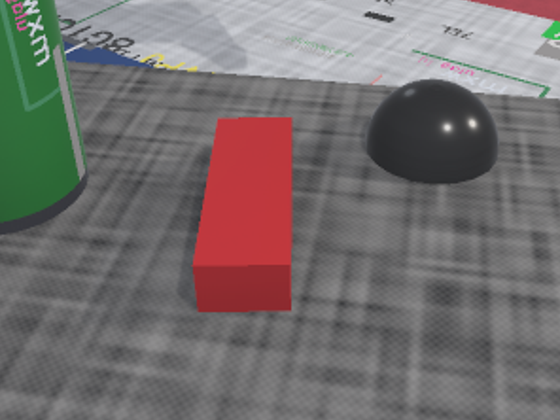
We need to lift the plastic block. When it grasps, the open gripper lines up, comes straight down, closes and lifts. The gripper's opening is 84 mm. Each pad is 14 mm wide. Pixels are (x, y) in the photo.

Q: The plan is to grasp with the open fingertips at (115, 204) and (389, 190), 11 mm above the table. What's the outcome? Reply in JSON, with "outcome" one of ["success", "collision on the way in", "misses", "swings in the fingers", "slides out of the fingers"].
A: {"outcome": "success"}
